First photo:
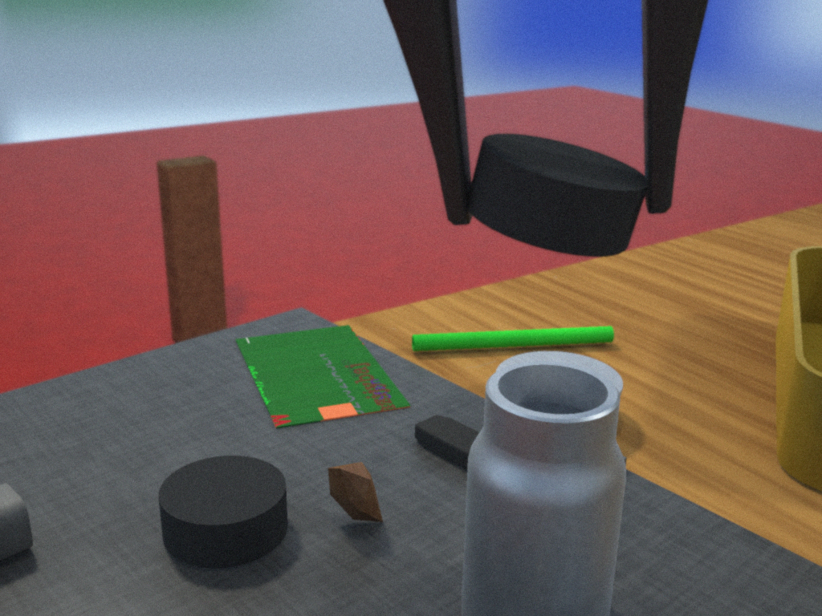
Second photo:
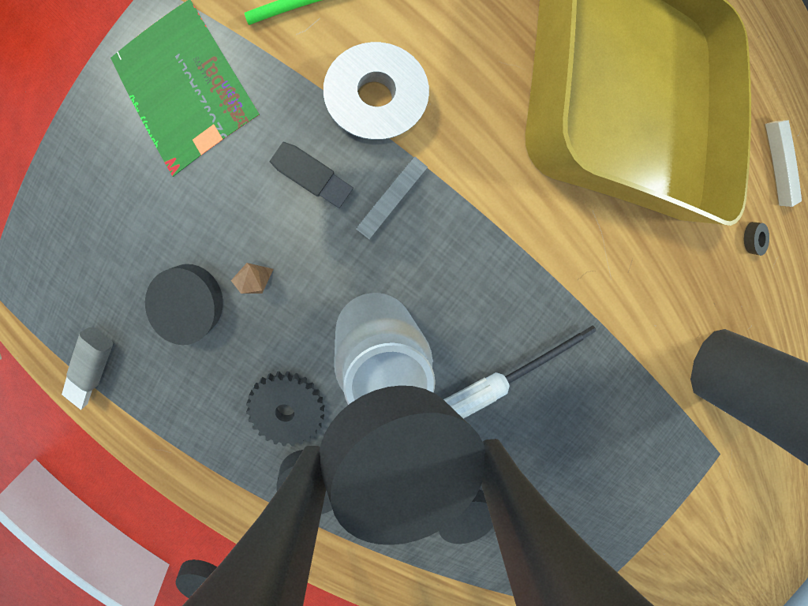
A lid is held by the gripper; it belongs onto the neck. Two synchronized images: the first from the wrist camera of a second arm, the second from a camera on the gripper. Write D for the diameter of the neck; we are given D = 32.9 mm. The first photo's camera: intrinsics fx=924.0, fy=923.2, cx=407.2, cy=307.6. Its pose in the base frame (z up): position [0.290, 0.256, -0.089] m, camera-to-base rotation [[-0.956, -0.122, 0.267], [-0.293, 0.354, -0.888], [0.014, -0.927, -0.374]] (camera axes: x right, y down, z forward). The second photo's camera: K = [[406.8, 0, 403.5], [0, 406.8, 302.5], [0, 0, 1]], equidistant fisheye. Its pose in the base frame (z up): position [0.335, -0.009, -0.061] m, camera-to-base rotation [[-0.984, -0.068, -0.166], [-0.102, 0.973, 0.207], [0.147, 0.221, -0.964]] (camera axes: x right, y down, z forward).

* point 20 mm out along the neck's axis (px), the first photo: (558, 313)

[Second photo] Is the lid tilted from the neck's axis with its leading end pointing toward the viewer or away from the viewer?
toward

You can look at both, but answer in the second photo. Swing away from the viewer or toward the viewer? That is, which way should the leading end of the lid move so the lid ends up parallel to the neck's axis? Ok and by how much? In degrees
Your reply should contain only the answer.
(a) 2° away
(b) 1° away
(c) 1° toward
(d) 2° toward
a
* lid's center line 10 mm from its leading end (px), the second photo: (405, 473)
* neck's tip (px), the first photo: (552, 388)
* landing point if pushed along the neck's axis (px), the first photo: (534, 385)

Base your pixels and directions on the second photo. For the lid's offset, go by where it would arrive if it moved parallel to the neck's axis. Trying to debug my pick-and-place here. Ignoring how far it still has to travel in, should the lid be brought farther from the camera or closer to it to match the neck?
Farther

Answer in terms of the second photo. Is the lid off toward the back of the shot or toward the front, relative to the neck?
Toward the front

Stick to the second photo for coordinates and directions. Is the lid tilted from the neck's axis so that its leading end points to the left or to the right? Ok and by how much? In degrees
11° left
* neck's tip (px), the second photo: (390, 387)
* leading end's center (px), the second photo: (391, 451)
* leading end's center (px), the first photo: (546, 223)
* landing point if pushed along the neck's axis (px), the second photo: (377, 386)

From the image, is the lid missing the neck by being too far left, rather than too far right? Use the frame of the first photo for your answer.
Yes

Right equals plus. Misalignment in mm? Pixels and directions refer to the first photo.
-4.4 mm

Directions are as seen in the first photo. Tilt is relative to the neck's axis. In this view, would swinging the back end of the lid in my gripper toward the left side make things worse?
No

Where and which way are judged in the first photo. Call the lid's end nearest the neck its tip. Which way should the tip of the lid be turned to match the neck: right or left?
Right
